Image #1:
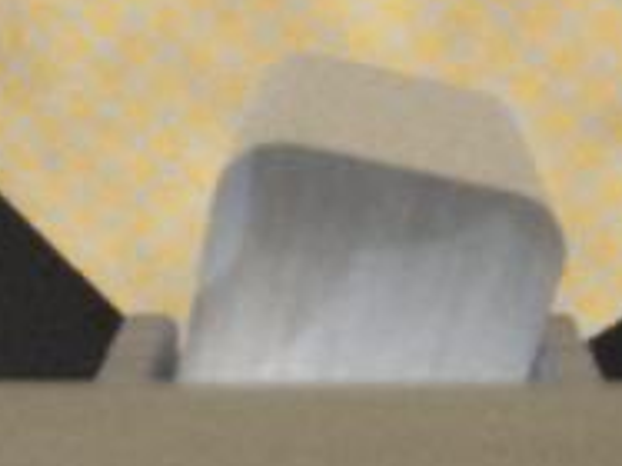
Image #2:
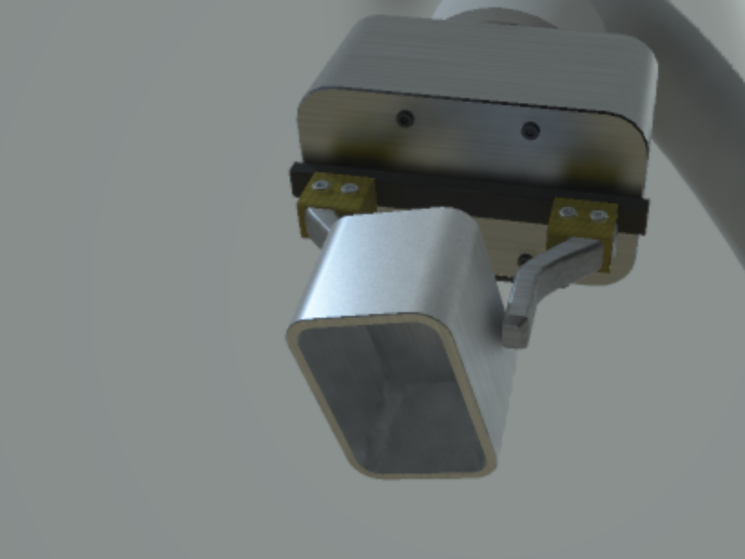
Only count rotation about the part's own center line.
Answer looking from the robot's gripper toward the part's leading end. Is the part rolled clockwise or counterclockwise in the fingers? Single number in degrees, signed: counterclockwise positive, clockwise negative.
-13
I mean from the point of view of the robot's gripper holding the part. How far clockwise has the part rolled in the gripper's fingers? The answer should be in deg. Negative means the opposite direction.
13
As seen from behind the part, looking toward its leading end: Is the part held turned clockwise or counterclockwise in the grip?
Clockwise
